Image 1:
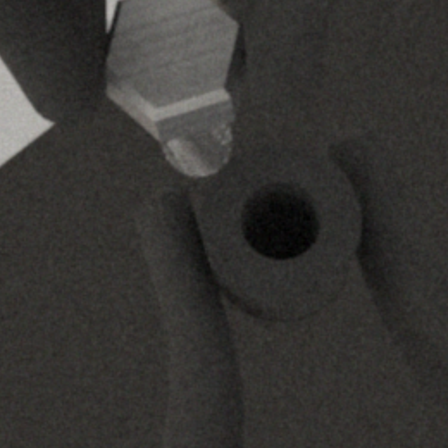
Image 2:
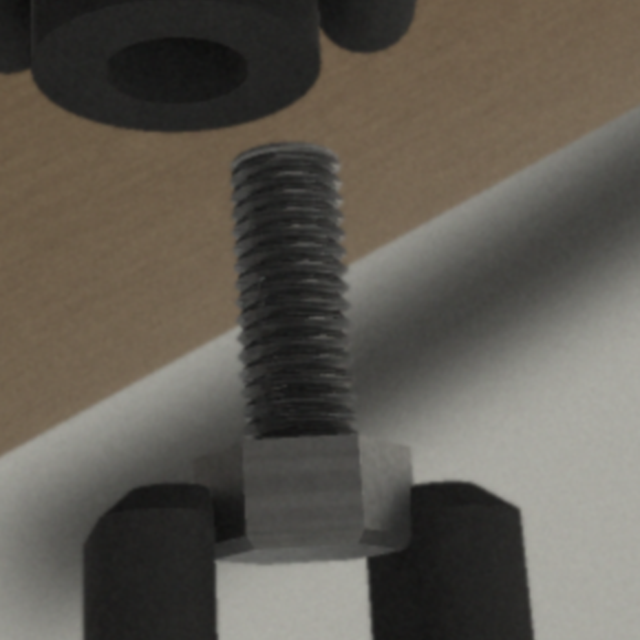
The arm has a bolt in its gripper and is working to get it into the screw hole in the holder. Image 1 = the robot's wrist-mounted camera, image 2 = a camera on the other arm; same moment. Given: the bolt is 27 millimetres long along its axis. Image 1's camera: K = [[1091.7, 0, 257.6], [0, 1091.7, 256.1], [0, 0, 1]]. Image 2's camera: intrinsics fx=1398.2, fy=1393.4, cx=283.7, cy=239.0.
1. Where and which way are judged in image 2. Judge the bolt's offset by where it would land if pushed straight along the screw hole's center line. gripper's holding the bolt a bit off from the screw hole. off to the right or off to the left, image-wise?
to the right
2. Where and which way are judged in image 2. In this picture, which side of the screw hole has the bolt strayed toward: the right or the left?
It has strayed toward the right.
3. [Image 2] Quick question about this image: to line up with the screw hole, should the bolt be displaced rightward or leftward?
It should be displaced leftward.
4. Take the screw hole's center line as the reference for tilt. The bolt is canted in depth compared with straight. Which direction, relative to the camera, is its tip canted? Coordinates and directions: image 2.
Toward the camera
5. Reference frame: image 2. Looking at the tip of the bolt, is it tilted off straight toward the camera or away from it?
Toward
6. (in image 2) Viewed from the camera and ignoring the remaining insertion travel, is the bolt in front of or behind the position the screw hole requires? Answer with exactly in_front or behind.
behind
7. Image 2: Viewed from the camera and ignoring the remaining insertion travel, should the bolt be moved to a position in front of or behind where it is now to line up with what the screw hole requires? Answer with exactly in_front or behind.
in_front
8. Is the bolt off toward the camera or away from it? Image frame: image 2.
away
